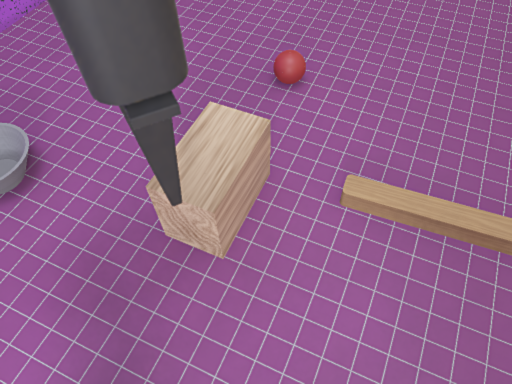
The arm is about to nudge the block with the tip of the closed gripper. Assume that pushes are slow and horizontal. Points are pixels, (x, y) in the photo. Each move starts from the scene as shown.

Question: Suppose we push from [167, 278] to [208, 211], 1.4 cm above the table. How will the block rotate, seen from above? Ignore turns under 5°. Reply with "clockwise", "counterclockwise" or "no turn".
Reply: no turn

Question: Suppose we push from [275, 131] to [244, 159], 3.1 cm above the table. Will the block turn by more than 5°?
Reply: No

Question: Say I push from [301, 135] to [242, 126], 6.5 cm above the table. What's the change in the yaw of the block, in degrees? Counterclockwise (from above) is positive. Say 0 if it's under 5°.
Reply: 20

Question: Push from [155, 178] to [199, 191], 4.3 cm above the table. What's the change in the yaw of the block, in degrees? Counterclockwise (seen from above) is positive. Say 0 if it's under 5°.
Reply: 25

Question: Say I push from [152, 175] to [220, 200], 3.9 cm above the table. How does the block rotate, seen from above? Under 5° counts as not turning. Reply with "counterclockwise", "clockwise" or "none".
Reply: counterclockwise

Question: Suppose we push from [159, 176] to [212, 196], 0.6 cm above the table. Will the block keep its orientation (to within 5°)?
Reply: Yes

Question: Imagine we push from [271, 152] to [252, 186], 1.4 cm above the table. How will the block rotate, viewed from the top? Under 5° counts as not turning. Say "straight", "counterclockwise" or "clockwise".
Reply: clockwise

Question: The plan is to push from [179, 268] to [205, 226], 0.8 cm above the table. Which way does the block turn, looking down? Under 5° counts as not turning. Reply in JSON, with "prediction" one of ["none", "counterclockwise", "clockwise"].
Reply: {"prediction": "none"}

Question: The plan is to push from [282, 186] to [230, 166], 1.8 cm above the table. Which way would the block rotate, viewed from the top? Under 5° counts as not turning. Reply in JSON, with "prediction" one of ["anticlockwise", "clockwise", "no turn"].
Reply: {"prediction": "anticlockwise"}

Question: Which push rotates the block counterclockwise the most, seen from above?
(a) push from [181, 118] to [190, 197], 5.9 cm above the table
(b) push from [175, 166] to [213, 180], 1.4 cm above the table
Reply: (a)
